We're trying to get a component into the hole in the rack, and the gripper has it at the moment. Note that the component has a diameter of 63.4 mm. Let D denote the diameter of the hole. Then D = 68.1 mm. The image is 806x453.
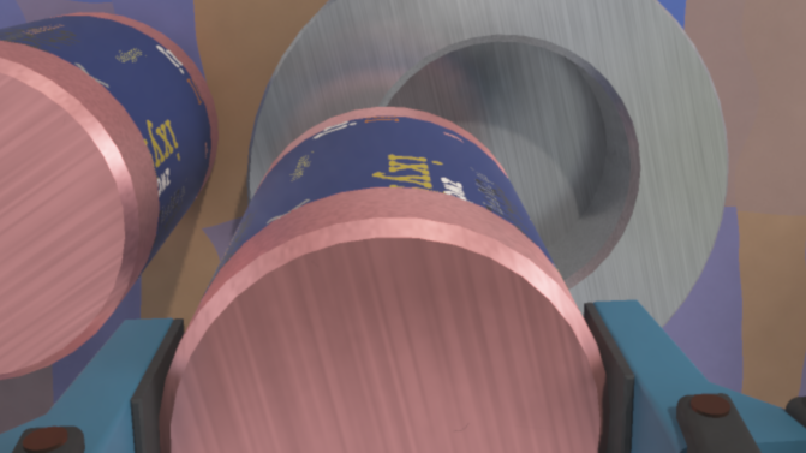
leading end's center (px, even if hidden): (386, 238)
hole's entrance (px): (501, 176)
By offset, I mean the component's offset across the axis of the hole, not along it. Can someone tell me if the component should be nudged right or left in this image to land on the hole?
It should be nudged right.
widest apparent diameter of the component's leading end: 255 px
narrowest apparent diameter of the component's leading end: 239 px
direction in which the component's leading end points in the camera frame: [-0.09, -0.19, 0.98]
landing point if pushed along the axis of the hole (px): (386, 216)
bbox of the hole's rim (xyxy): [366, 43, 632, 301]
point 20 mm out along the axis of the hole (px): (513, 200)
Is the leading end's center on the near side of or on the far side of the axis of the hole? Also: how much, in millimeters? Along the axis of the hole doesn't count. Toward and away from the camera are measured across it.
far side, 2.9 mm
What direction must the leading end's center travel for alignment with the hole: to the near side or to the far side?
near side
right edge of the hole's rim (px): (630, 144)
